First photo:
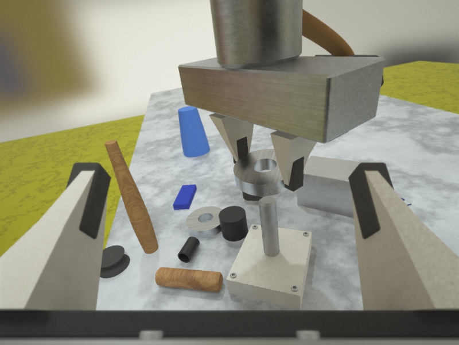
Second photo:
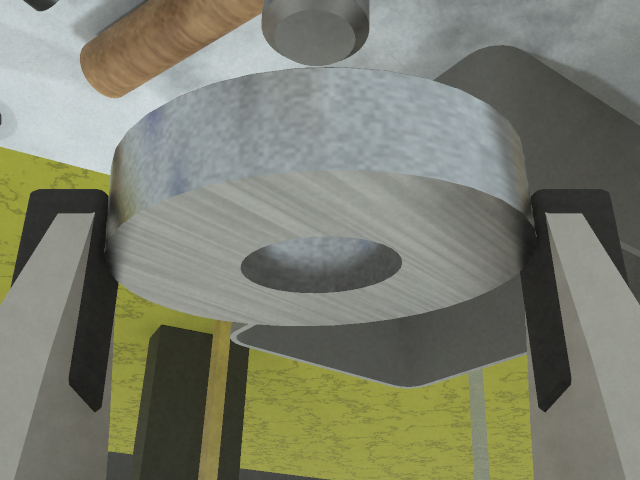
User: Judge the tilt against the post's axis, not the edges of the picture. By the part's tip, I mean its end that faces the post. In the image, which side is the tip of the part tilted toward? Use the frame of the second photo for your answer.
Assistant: Left
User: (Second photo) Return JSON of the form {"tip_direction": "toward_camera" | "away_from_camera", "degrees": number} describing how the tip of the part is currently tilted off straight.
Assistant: {"tip_direction": "toward_camera", "degrees": 5}
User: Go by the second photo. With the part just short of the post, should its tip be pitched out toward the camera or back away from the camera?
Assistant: Back away from the camera
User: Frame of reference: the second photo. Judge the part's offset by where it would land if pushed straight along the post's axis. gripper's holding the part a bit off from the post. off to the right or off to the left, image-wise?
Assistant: to the right
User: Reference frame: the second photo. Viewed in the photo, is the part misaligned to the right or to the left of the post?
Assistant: Right
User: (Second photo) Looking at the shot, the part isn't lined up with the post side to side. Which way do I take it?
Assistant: Left
